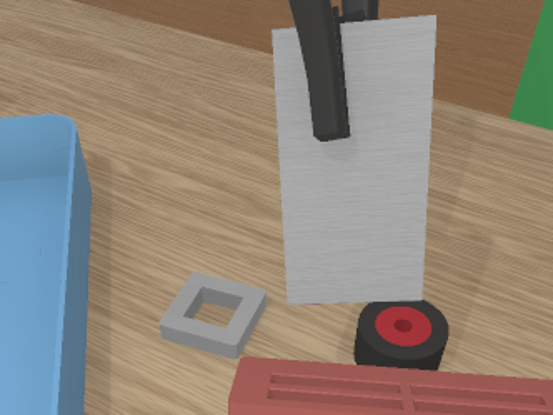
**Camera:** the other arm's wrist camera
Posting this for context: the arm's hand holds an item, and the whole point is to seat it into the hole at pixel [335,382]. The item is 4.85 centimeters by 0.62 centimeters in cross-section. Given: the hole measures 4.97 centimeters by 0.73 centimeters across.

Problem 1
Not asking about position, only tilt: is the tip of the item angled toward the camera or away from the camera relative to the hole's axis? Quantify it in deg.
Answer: 0 degrees
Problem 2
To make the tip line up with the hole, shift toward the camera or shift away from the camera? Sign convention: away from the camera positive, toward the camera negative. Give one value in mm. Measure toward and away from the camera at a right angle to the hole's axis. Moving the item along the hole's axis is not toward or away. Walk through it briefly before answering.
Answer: Tip at (353, 299), hole at (335, 382)
Gap along the axis ≈ 32.7 mm
Pushed straight in, it lands at (344, 377)
Its miss has a component of 6.1 px away from the camera
Scale that way ≈ 1.21 px/mm
Offset = 6.1 / 1.21 = 5.0 mm
Final answer: -5.0
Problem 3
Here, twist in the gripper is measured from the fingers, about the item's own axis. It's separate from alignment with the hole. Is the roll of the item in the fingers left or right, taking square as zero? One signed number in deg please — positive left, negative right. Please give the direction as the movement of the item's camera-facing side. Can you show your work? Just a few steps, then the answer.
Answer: Across its tip, its midline runs from (288, 302) to (421, 297)
Square in the fingers, that would run from (299, 290) to (414, 310)
So it's rolled about 31° right
Final answer: -31
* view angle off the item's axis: 69 degrees
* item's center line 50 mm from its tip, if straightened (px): (369, 156)
